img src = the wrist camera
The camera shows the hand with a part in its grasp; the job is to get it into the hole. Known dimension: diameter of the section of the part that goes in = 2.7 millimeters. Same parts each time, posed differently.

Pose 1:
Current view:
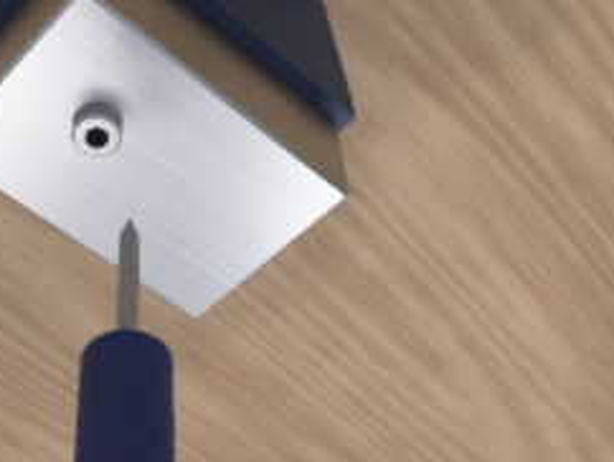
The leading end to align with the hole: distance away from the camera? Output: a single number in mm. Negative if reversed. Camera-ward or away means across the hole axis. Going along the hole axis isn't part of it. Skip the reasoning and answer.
-6.8
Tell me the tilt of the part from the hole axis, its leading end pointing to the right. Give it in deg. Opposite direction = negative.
-0.2
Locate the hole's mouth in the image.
[96, 137]
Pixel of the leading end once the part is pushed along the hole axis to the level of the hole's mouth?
[130, 181]

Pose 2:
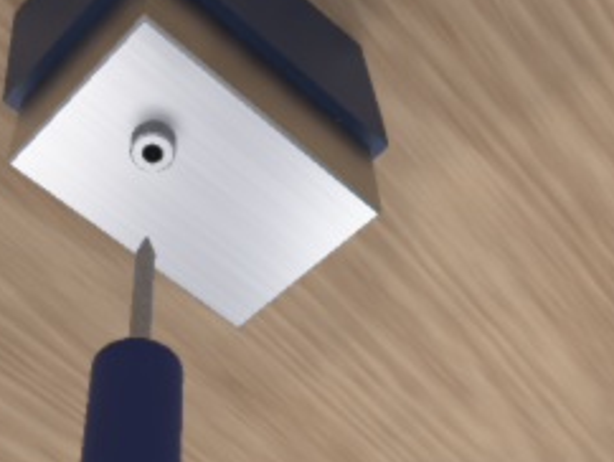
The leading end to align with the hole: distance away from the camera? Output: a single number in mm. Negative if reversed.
0.0
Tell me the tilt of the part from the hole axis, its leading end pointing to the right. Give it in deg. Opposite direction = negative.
0.0
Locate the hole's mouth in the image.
[152, 153]
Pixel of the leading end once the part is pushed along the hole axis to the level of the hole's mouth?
[152, 153]

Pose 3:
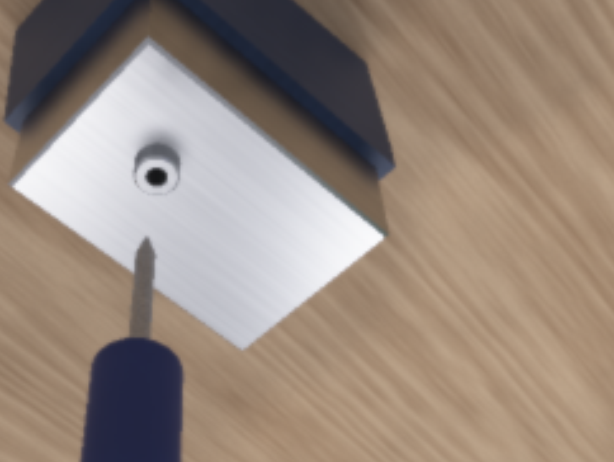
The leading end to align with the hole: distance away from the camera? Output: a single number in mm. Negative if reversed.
1.1
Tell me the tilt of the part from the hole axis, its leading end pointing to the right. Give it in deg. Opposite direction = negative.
0.0
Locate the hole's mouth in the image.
[156, 177]
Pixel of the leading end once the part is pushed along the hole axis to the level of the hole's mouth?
[151, 170]

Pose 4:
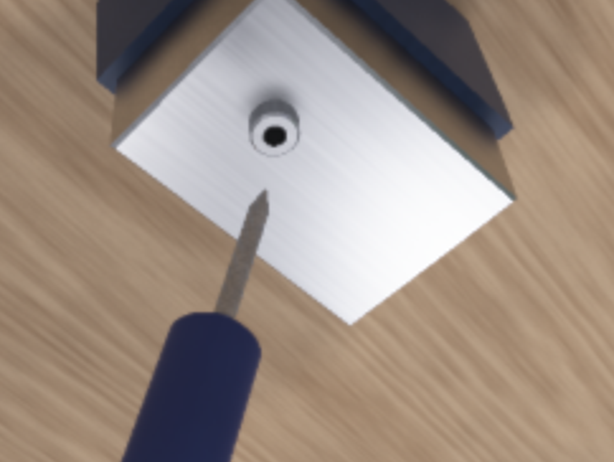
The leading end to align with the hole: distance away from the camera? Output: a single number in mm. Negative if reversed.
-0.2
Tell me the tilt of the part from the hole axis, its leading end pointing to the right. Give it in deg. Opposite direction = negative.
14.9
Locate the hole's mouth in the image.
[274, 136]
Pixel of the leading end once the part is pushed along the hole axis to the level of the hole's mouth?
[261, 139]

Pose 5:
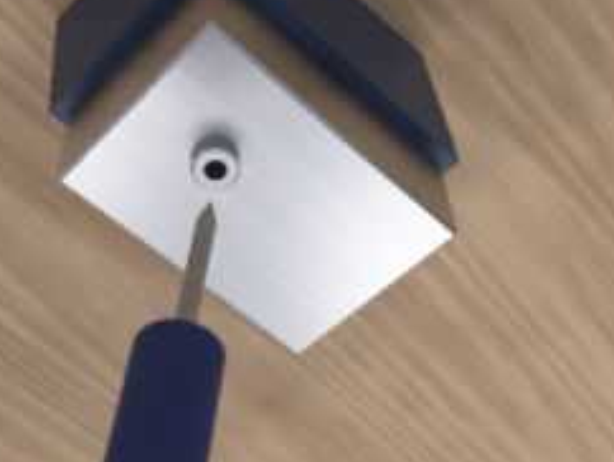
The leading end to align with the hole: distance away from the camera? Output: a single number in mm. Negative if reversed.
1.7
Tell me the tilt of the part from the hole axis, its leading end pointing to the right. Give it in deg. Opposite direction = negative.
7.4
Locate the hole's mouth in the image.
[215, 170]
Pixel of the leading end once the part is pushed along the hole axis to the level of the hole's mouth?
[210, 160]

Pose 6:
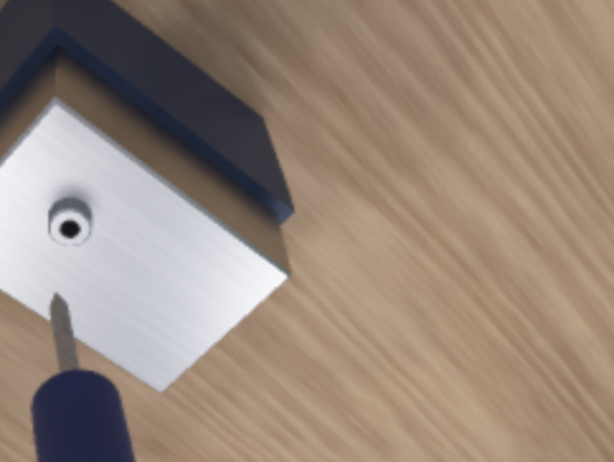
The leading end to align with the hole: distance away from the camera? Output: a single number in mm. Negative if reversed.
2.1
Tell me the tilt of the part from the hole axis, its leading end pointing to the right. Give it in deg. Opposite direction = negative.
-6.0
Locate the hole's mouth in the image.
[69, 229]
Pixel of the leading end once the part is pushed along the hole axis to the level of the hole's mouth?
[58, 216]

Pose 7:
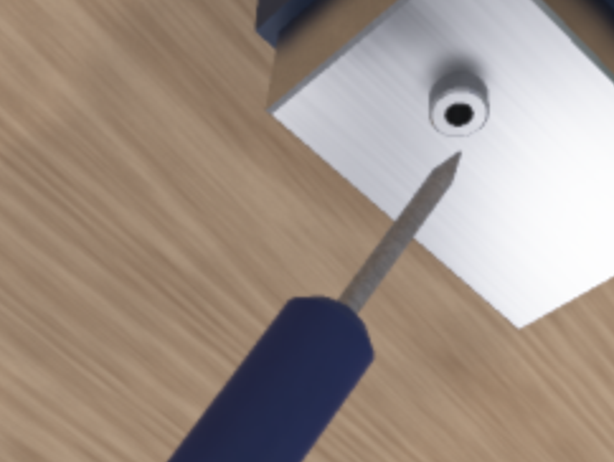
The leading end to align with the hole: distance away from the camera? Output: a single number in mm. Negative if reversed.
0.0
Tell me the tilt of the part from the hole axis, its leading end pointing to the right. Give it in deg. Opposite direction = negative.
30.3
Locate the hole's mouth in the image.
[459, 114]
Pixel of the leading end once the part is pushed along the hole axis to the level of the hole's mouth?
[459, 114]
